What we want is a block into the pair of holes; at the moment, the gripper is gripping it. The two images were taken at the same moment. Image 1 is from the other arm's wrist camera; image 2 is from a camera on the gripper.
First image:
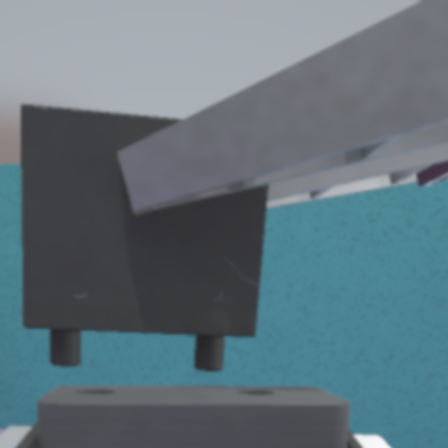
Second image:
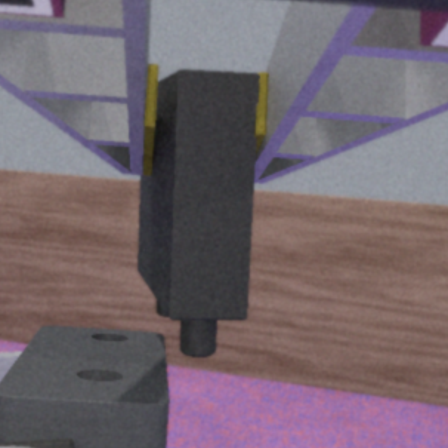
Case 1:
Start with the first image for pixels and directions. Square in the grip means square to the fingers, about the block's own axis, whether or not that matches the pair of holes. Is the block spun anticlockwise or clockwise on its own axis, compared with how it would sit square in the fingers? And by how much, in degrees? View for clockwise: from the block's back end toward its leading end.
Anticlockwise, 7°
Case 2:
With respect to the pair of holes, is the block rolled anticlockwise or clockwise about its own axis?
Anticlockwise
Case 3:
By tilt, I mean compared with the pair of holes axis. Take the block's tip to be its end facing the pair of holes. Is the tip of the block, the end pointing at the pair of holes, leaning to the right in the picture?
No
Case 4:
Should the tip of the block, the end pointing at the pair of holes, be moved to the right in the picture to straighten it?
Yes
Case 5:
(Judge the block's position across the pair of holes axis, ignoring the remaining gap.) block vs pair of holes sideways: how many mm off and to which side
7.5 mm, left
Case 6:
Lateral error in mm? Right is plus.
-7.5 mm
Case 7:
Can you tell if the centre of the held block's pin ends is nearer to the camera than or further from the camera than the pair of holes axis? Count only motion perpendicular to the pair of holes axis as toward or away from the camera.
Further
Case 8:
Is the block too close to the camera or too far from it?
Too far
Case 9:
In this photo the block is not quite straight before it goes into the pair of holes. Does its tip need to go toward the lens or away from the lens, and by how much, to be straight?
Toward the lens, 2°
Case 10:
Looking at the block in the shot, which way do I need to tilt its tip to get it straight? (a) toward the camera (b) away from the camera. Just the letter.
a
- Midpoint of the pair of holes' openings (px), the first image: (175, 392)
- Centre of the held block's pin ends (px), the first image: (137, 367)
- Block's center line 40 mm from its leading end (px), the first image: (145, 163)
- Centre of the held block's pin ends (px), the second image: (182, 332)
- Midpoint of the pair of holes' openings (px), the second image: (105, 354)
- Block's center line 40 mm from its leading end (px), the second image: (191, 119)
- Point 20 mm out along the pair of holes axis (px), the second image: (112, 244)
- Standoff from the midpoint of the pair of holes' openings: 3.5 mm
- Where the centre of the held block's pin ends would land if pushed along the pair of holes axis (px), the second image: (181, 350)
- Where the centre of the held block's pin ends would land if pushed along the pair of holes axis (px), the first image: (138, 384)
